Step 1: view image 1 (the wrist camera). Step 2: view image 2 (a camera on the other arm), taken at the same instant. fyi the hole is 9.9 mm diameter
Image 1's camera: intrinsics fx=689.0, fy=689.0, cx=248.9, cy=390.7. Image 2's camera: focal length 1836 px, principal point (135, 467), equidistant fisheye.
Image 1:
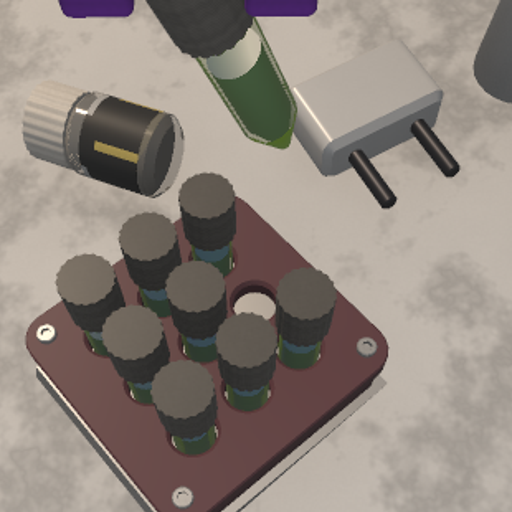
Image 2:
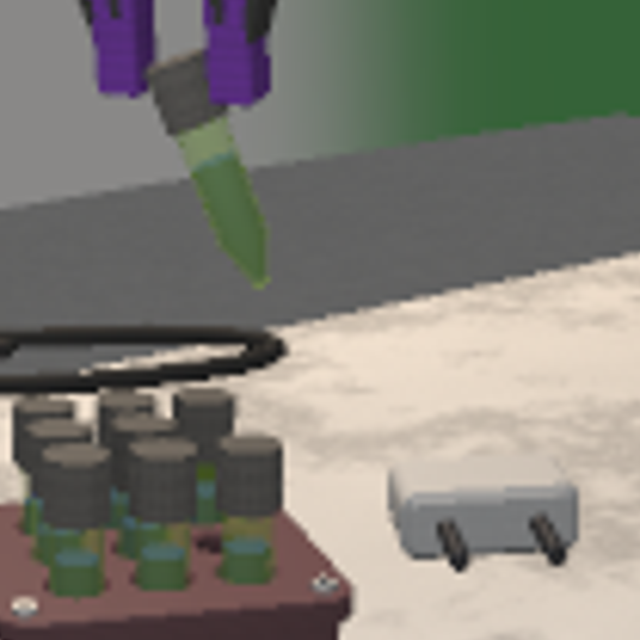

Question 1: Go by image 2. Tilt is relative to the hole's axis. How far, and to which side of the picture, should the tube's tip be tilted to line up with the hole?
22° to the left

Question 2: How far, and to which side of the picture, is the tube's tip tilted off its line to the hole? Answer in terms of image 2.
22° to the right

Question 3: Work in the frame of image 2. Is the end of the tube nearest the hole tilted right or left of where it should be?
right

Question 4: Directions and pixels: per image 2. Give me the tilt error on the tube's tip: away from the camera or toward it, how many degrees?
Away from the camera, 2°

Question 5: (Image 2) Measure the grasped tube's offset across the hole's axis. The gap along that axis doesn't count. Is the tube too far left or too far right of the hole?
right

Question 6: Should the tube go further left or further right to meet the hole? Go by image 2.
left
